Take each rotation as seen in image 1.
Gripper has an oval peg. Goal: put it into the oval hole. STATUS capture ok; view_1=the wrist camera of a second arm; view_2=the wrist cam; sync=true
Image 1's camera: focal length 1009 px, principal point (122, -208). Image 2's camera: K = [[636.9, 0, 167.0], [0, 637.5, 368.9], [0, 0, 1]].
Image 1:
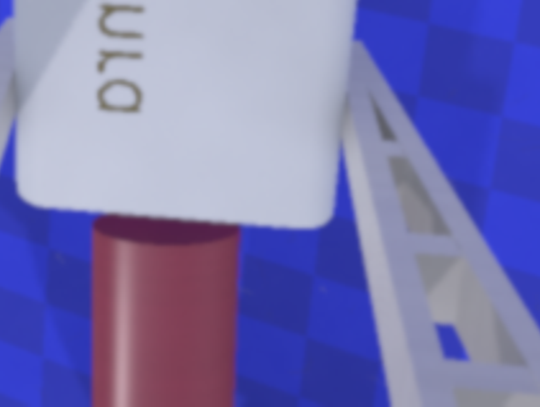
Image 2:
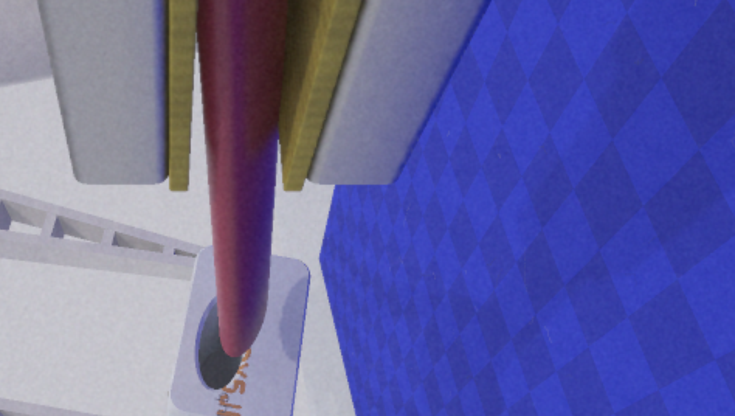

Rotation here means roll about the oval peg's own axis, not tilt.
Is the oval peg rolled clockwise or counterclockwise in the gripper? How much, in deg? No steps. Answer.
counterclockwise, 15°
